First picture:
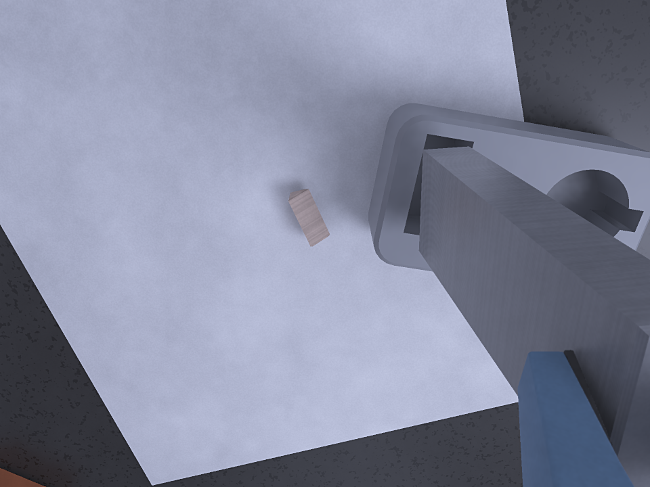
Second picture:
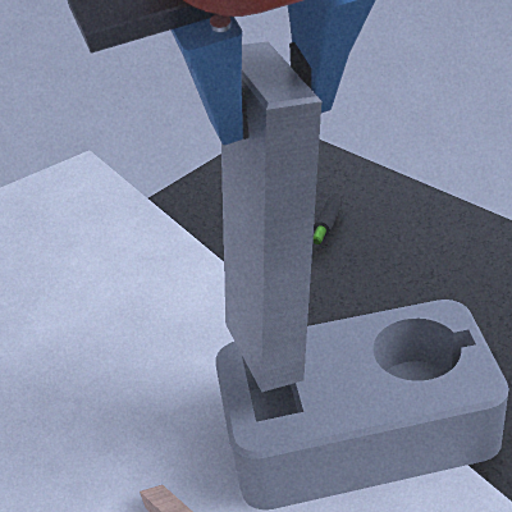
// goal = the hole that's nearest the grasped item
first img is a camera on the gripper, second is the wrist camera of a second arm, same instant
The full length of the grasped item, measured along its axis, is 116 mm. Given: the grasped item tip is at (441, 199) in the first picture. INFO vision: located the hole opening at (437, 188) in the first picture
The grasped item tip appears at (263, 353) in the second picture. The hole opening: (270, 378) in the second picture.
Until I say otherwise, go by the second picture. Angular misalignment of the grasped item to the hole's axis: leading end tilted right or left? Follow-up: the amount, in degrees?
left, 7°
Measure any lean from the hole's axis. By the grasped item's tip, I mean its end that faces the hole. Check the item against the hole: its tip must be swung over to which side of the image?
Right
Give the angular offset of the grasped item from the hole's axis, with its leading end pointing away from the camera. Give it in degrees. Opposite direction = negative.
0
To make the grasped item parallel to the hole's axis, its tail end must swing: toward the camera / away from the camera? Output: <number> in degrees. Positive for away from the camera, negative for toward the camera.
0
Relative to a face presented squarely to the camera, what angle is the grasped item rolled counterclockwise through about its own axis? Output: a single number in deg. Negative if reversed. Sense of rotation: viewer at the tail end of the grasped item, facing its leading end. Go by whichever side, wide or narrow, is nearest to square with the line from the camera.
22
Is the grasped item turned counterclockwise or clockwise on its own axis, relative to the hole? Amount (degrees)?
counterclockwise, 12°
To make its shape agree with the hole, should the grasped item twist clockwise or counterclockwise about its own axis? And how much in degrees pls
clockwise, 12°
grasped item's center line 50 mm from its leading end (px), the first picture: (498, 257)
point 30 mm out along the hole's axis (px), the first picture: (454, 213)
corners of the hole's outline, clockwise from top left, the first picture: (427, 133), (474, 141), (446, 239), (403, 232)
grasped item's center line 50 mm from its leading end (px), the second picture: (265, 250)
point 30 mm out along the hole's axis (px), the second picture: (261, 324)
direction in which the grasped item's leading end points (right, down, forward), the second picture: [-0.08, 0.73, 0.68]
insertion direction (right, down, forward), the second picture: [0.05, 0.71, 0.70]
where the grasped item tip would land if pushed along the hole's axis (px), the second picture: (267, 379)
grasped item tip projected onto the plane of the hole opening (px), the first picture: (434, 188)
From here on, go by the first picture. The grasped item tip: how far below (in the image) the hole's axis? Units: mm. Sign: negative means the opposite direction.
-0.2
